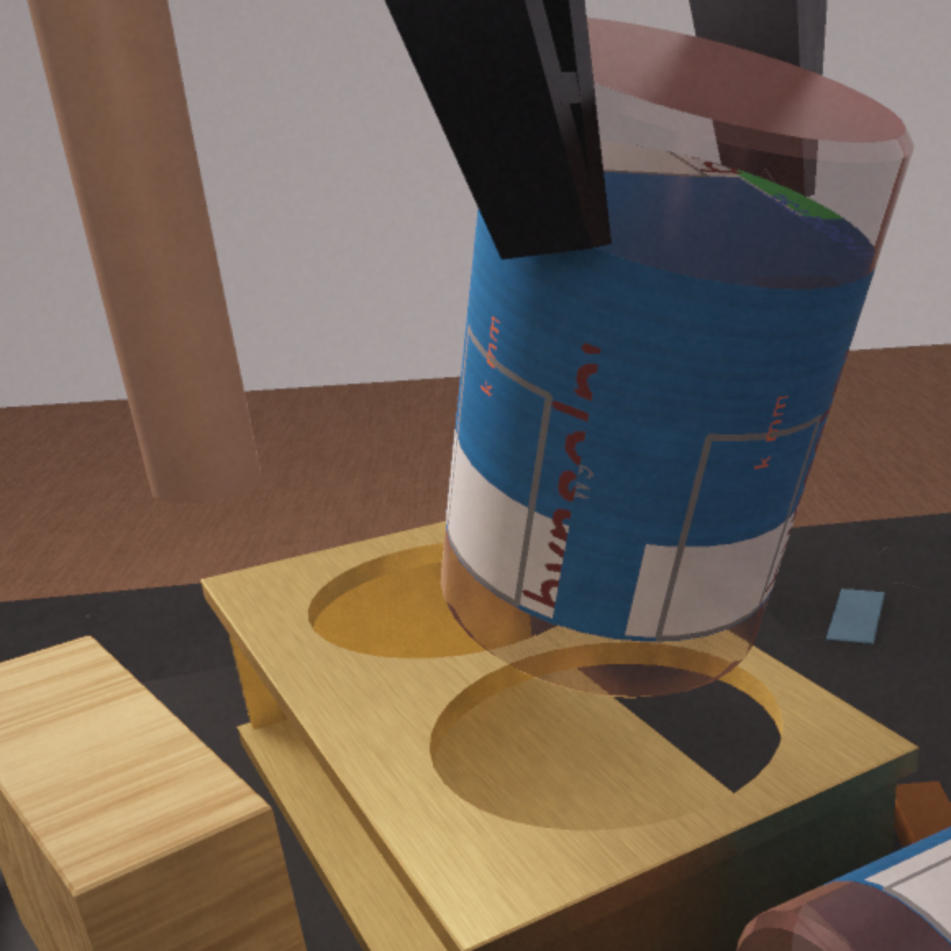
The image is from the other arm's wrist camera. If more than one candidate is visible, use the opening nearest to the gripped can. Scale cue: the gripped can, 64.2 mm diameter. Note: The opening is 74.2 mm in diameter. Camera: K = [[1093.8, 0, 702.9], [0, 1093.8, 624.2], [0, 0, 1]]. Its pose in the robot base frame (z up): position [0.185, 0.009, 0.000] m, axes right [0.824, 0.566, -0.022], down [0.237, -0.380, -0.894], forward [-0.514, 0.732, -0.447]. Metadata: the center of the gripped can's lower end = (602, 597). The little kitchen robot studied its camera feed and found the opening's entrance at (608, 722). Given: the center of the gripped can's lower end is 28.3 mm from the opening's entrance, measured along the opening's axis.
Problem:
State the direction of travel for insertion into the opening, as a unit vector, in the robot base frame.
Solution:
[0.00, 0.00, -1.00]
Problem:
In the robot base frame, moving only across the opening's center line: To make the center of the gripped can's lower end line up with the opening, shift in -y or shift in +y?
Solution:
-y
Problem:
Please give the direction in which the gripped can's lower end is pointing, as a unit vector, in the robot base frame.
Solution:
[-0.30, 0.00, -0.95]
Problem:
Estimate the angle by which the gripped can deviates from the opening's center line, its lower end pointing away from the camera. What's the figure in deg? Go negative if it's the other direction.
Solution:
12
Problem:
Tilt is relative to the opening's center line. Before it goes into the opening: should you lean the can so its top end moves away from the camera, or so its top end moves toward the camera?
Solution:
away
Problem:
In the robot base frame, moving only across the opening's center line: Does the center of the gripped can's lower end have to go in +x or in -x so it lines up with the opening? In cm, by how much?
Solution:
0.10 cm +x
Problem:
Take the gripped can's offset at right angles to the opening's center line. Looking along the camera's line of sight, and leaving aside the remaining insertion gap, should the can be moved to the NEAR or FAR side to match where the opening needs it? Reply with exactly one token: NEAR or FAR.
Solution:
NEAR
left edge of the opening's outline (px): (430, 736)
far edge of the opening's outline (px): (602, 643)
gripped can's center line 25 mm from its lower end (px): (624, 492)
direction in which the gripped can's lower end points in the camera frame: [-0.22, 0.78, 0.58]
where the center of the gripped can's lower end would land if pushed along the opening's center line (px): (610, 717)
